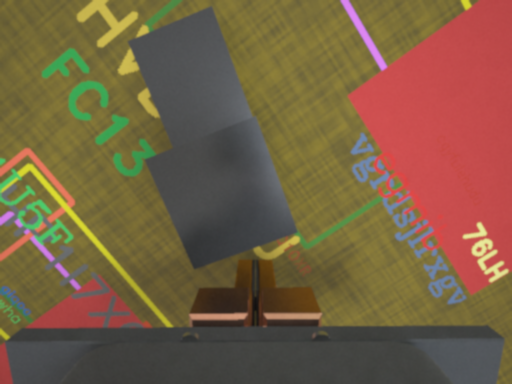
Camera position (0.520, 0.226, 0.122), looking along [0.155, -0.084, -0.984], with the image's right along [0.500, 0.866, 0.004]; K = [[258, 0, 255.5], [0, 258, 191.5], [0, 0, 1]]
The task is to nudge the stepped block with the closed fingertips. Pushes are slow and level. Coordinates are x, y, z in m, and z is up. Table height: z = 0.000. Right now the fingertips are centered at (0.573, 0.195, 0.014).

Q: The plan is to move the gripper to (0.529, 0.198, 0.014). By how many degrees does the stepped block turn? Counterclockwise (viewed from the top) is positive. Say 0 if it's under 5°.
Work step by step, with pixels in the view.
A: The push goes from (255, 282) to (208, 198).
In the view, it goes mostly up.
The center of mass is at (220, 159).
The push's line passes left of the center of mass.
Pushing up, left of the center of mass, turns it clockwise.
Answer: -21

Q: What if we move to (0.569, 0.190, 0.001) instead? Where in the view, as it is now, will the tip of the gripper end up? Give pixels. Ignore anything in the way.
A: (242, 268)

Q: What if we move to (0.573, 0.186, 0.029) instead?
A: (234, 313)
